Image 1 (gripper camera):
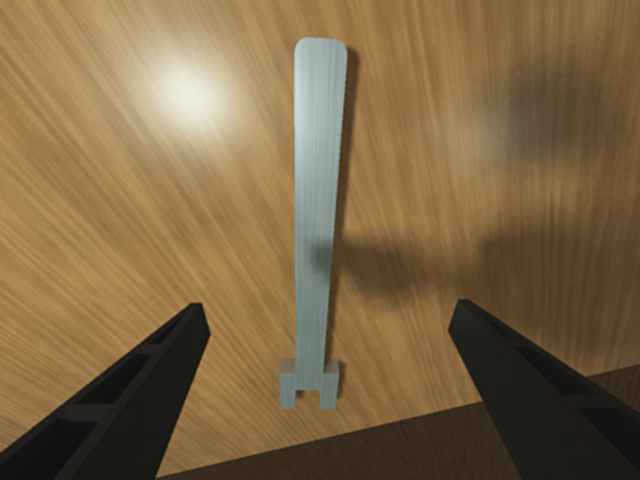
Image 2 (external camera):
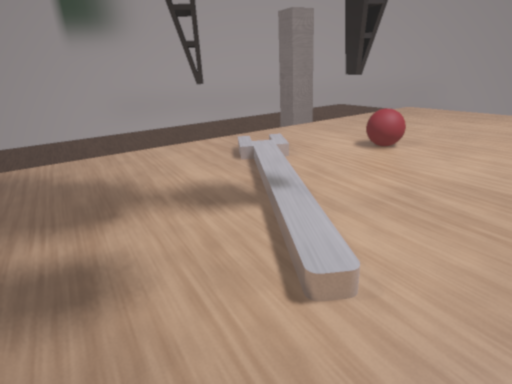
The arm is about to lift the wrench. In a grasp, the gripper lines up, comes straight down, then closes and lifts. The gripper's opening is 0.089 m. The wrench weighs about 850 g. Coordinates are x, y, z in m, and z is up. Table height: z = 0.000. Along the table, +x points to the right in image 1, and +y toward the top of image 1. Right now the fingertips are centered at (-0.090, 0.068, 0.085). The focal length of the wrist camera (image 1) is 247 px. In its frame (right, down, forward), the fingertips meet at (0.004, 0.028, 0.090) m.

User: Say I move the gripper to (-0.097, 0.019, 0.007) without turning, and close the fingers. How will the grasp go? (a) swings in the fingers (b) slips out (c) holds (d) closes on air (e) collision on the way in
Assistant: c
